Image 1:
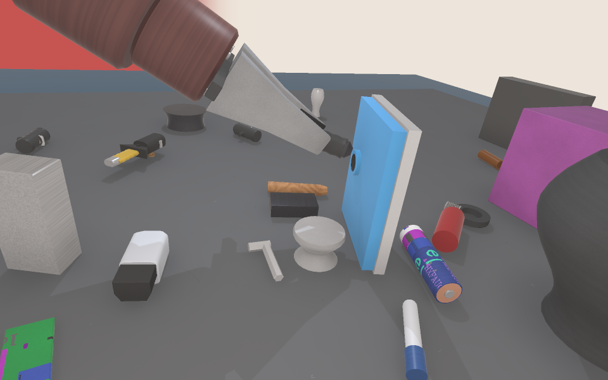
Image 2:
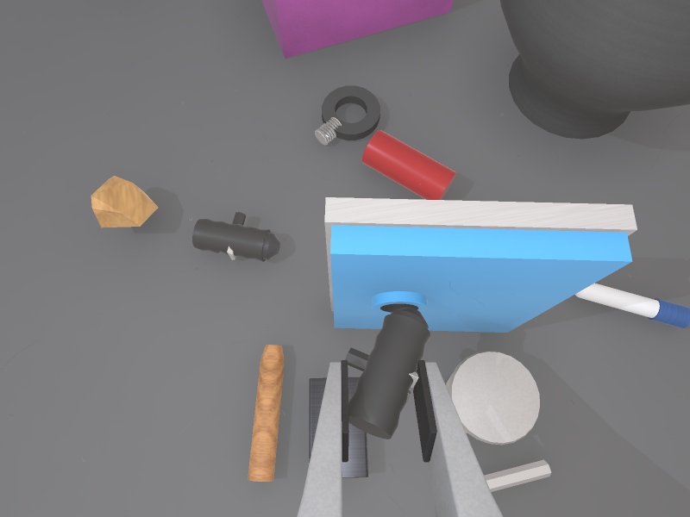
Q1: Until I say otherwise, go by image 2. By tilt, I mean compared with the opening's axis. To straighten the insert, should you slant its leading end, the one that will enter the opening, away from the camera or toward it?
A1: toward
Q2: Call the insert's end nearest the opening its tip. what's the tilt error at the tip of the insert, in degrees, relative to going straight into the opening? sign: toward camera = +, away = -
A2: -14°
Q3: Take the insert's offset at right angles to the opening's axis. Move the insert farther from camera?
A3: Yes
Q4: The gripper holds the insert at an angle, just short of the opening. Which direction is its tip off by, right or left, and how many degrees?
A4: Right, 21 degrees
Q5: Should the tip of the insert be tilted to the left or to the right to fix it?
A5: The tip should be tilted to the left.
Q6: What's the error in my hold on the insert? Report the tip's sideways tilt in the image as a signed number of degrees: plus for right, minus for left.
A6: 21°
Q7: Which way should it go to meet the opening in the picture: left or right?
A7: Left
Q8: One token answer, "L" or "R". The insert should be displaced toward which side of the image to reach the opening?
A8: L
